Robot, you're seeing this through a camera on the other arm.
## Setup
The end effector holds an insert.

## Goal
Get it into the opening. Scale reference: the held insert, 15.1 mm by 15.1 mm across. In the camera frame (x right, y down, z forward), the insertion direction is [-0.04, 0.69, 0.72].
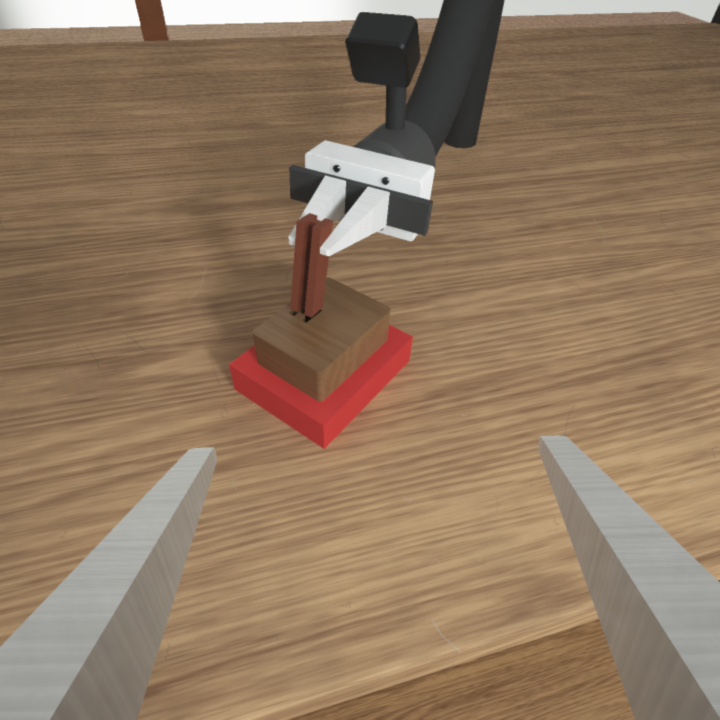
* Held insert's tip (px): (306, 308)
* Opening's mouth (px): (305, 311)
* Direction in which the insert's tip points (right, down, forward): [-0.15, 0.77, 0.62]
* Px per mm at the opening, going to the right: 1.6
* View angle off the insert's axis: 57°
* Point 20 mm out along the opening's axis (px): (303, 285)
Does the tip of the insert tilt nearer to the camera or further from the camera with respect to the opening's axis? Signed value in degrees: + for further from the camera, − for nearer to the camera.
-7
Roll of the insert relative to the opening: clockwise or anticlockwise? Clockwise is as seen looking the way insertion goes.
Anticlockwise
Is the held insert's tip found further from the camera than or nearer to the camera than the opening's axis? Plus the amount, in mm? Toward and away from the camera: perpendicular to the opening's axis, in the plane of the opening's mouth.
Nearer, 1 mm
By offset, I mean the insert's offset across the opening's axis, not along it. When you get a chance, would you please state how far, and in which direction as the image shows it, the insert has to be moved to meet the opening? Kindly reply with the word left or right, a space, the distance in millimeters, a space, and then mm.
left 1 mm
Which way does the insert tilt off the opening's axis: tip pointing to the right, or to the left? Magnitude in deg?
Left, 7°
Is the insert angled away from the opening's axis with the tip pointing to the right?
No
